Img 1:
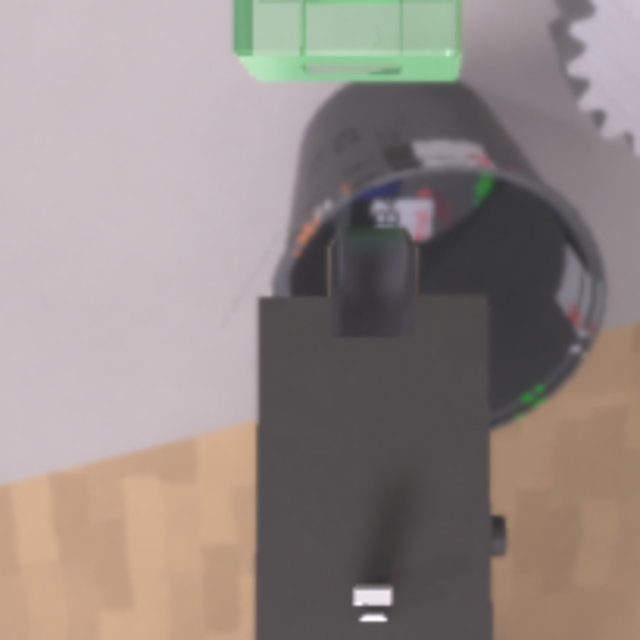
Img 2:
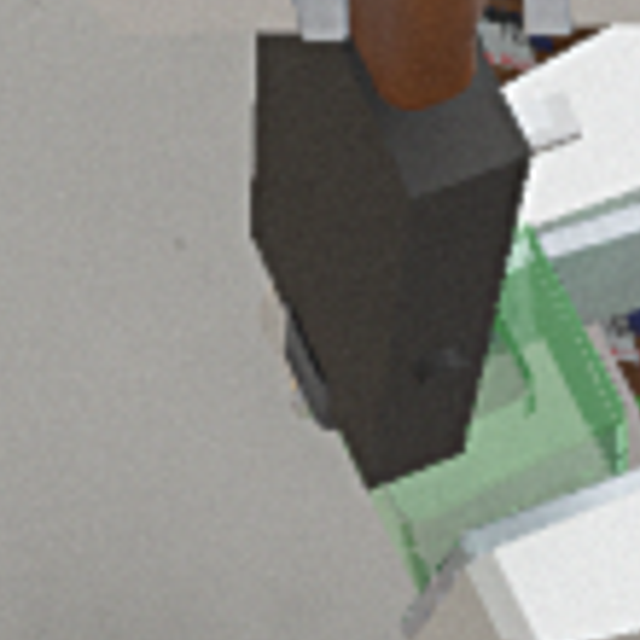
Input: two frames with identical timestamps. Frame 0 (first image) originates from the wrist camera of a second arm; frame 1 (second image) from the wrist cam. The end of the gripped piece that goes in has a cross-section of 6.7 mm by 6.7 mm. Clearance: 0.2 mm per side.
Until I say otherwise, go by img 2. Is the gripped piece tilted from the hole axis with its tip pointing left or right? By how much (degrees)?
Left, 8°
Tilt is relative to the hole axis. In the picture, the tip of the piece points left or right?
left
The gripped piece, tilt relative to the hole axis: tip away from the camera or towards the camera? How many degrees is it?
Towards, 1°
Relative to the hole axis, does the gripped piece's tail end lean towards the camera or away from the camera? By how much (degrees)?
Away, 1°
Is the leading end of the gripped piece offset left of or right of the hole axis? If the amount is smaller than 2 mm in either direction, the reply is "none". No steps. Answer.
Left
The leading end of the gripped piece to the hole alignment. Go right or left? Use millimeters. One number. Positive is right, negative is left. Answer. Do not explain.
+7
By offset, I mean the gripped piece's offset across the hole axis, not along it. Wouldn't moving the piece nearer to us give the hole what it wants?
No
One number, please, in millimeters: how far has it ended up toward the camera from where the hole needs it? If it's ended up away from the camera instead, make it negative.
+3 mm
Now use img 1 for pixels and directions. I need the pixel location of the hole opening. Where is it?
(351, 69)
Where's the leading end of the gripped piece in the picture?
(373, 232)
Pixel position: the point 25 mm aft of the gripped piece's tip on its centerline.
(373, 572)
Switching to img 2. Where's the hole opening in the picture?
(463, 365)
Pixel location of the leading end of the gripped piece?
(351, 376)
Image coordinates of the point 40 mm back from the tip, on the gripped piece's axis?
(390, 66)
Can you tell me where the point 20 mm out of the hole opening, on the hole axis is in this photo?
(442, 254)
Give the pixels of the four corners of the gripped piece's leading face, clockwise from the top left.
(292, 353), (374, 322), (410, 398), (328, 430)
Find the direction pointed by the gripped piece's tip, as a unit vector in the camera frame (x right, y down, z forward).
[-0.09, 0.33, 0.94]
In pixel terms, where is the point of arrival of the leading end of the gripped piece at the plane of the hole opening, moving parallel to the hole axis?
(368, 433)
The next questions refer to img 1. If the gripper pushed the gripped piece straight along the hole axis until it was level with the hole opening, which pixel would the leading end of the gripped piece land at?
(373, 81)
